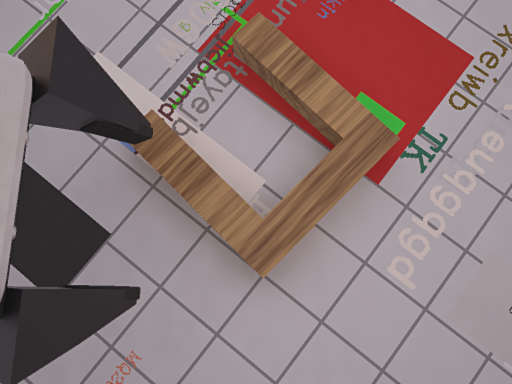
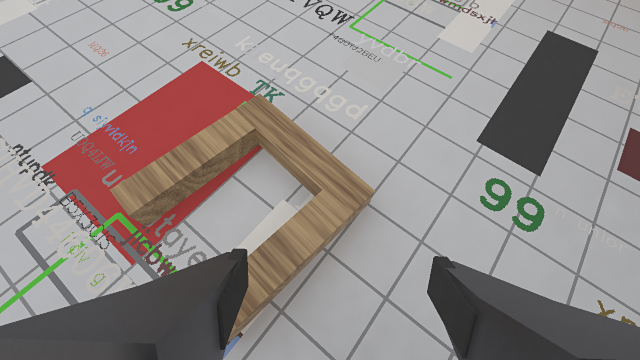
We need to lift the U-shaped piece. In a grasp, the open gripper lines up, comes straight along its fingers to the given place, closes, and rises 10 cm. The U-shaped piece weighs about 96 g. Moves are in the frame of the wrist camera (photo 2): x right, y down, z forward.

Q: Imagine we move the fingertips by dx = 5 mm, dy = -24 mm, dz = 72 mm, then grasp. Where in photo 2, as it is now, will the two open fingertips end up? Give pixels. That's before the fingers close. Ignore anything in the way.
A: [285, 194] and [393, 198]

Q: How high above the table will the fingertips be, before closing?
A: 22 mm

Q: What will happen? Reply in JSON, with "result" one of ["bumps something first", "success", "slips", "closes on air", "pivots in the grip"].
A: {"result": "slips"}
